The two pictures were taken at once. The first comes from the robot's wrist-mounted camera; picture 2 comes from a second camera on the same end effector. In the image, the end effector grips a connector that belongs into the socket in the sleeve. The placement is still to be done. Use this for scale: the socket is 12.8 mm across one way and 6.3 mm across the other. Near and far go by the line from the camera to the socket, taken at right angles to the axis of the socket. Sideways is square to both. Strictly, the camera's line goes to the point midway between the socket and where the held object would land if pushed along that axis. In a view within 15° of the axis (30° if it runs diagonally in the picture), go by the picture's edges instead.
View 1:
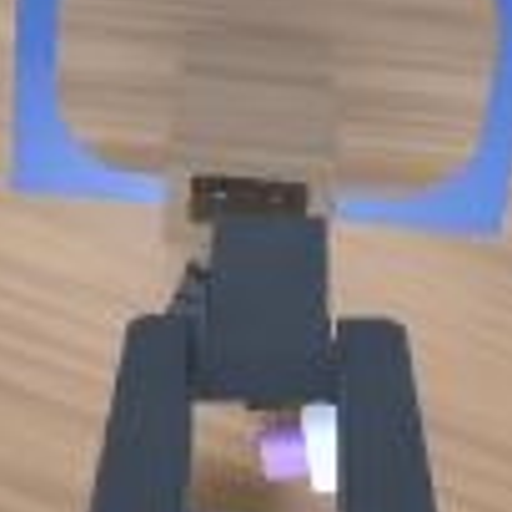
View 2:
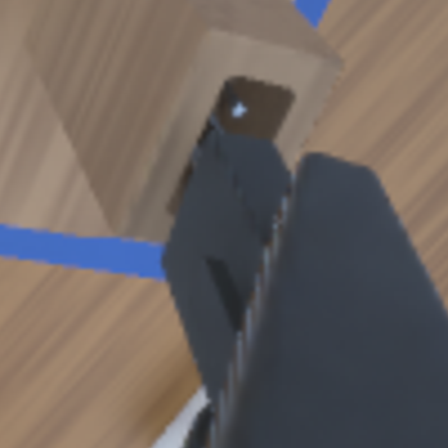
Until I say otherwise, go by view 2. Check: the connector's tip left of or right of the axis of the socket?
Left
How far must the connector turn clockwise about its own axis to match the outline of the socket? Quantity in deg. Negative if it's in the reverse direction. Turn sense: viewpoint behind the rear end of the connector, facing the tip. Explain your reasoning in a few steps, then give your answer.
Across its tip, its midline runs from (181, 196) to (249, 207)
Matched to the socket, that would run from (182, 194) to (248, 210)
So it's rolled about 5° counterclockwise
Answer: +5
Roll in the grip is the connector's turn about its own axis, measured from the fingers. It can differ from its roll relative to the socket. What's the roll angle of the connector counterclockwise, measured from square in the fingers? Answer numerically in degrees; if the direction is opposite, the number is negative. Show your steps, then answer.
Across its tip, its midline runs from (181, 196) to (249, 207)
Square in the fingers, that would run from (181, 196) to (249, 207)
So it's rolled about 0°
Answer: 0
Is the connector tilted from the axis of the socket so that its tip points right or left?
Right
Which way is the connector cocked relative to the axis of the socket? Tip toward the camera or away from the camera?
Away
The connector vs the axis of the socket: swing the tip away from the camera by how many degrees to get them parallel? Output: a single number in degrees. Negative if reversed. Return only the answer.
-4
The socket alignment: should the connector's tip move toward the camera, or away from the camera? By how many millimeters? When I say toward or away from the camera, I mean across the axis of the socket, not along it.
Toward, 0.4 mm
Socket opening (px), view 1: (248, 204)
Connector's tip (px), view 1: (269, 235)
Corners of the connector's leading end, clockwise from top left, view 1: (212, 212), (326, 214), (324, 257), (213, 255)
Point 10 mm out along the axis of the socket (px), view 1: (246, 251)
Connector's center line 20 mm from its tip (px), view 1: (266, 358)
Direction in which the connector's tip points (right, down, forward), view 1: [-0.01, -0.50, 0.87]
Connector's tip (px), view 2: (216, 202)
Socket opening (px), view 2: (230, 153)
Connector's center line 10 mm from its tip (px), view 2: (250, 281)
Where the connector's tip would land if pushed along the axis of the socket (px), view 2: (200, 176)
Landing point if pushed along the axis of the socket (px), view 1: (269, 218)
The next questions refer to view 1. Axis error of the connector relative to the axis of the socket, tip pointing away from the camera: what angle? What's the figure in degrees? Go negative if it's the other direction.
-6
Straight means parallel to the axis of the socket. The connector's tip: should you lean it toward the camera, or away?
away
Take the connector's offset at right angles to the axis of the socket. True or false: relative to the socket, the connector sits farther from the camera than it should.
True
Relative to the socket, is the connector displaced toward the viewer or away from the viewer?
Away from the viewer
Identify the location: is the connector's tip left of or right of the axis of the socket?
Right
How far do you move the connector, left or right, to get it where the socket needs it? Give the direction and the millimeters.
2.4 mm left
